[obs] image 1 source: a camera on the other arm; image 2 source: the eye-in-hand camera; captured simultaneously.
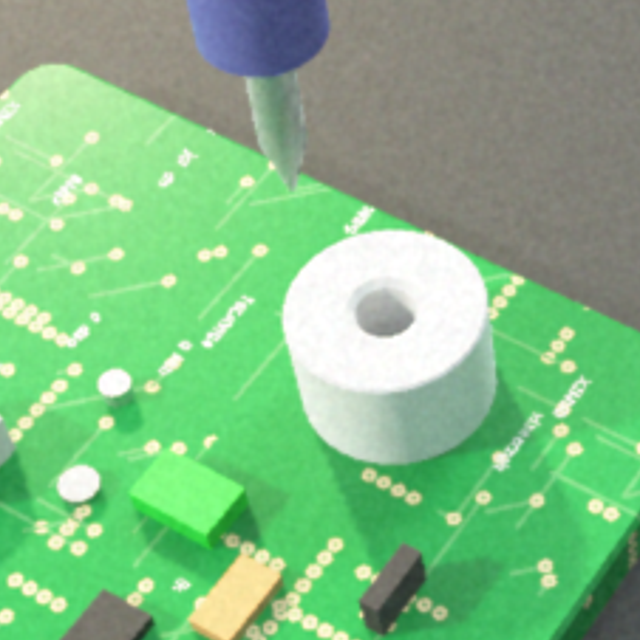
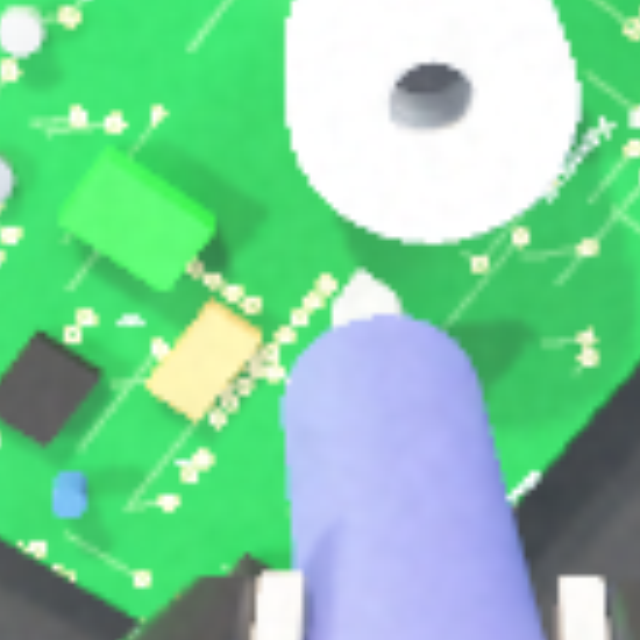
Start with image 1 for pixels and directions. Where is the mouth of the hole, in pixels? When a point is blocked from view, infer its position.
(385,307)
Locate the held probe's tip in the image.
(292,189)
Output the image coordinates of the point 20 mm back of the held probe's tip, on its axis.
(264,38)
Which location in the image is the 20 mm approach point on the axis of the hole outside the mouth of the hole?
(363,188)
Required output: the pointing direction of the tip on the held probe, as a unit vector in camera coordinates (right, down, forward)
[-0.01, 0.58, 0.81]
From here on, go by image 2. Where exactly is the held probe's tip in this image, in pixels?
(360,275)
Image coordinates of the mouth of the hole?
(434,110)
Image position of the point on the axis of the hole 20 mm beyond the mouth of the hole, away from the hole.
(453,211)
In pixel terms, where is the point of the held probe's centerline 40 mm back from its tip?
(407,557)
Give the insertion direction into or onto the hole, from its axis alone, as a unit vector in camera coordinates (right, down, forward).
[-0.08, -0.48, 0.88]
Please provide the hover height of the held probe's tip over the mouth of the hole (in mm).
24 mm
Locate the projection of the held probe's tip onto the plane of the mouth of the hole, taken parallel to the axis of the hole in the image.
(348,147)
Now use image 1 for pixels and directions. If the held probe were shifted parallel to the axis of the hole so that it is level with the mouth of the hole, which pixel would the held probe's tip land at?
(326,335)
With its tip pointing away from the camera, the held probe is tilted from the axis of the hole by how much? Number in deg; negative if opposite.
-2
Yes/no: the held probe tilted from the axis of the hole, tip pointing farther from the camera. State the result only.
no
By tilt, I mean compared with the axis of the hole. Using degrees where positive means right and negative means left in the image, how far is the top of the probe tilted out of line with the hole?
2°
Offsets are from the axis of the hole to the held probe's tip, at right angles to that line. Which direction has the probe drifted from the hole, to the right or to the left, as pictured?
It has drifted to the left.
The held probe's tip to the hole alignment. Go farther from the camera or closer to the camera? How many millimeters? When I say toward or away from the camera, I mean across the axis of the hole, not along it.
farther, 2 mm
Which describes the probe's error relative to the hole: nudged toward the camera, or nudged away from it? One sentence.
It's nudged toward the camera.
